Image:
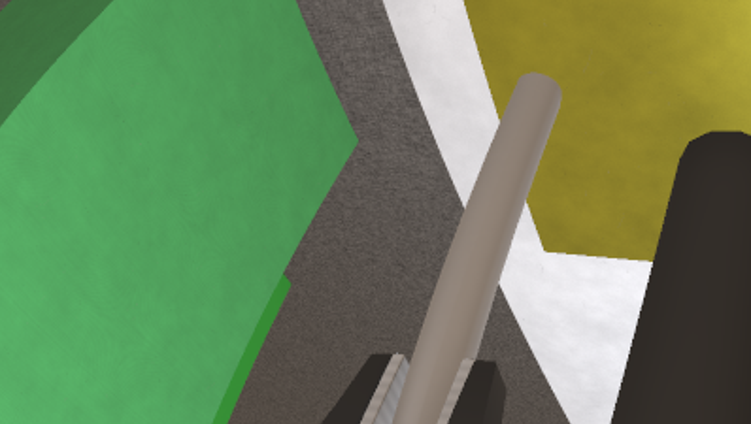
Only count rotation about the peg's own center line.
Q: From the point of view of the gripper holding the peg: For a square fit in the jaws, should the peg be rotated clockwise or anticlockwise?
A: anticlockwise

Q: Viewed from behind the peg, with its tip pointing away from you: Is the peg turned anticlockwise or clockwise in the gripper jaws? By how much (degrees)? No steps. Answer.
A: 20° clockwise
